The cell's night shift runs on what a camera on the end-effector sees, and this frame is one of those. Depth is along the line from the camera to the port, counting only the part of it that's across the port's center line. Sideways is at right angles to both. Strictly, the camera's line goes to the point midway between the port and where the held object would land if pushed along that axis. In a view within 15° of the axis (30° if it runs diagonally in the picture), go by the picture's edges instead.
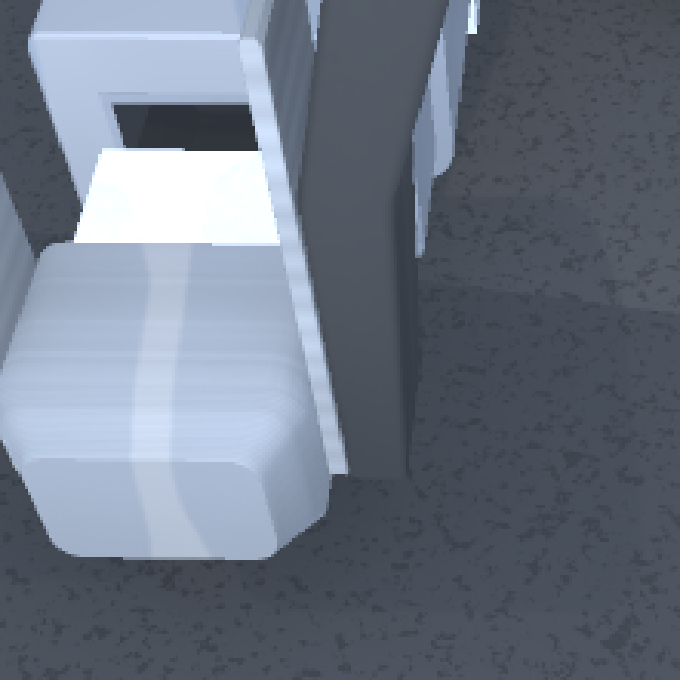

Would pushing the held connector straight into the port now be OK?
Yes. It's lined up and straight, so guide it straight in.

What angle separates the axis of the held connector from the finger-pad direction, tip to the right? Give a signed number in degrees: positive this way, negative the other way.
0
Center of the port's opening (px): (237, 157)
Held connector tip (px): (227, 199)
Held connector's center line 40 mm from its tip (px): (156, 497)
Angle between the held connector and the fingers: 90°
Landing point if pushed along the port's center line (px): (237, 157)
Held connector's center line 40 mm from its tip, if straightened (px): (157, 497)
